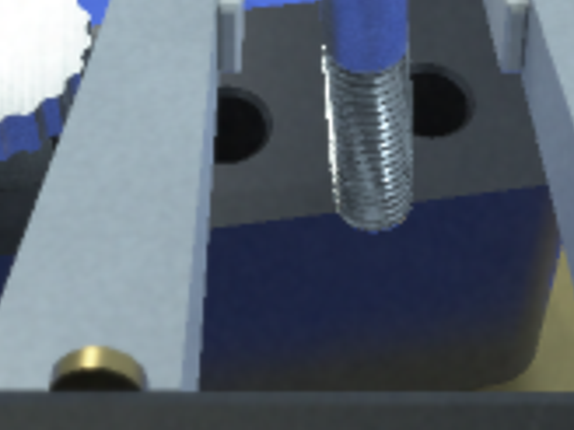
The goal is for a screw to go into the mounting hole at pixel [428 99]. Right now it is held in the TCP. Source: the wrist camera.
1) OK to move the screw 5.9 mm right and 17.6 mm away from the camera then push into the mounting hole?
Not yet. Tilt the screw's upper end 5° right and 3° towards the camera, pivoting on its tip. Then make that move, and guide it straight in.
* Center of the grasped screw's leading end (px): (373, 200)
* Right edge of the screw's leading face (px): (411, 203)
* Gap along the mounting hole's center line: 1.5 mm
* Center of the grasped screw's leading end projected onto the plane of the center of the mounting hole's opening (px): (373, 206)
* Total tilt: 5°
